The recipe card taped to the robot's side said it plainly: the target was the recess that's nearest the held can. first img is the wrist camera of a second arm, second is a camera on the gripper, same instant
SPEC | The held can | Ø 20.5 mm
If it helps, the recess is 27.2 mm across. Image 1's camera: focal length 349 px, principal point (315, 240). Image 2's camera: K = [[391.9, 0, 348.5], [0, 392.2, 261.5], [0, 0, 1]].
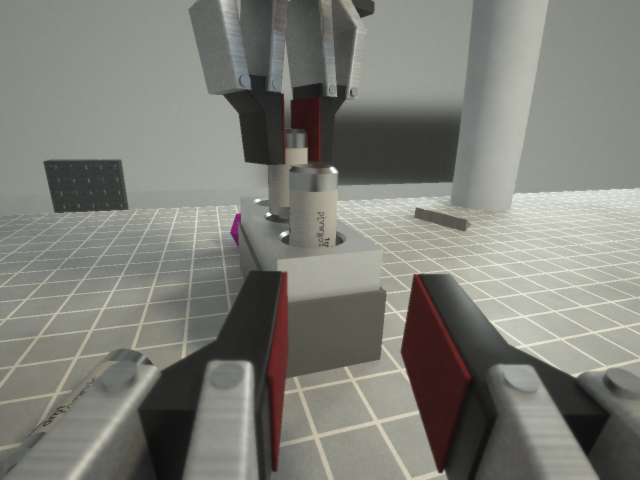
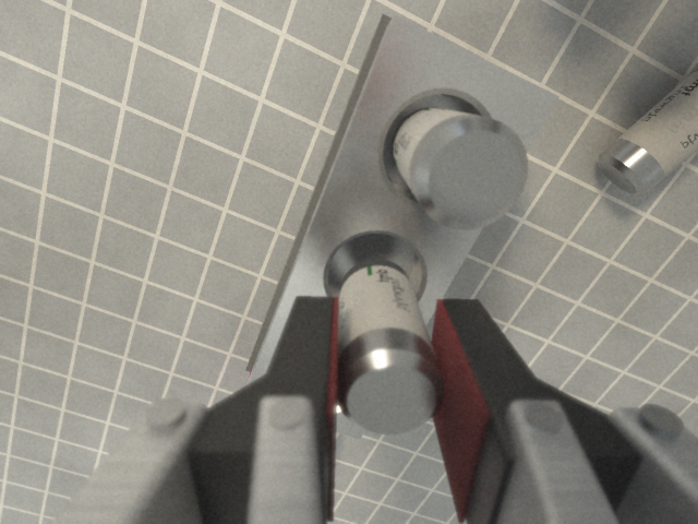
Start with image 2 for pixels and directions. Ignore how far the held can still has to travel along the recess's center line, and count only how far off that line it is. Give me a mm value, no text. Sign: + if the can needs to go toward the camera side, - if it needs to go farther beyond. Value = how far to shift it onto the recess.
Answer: 2.7
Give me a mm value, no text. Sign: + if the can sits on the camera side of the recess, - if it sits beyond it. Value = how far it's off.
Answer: -2.7
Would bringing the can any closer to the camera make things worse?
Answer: No
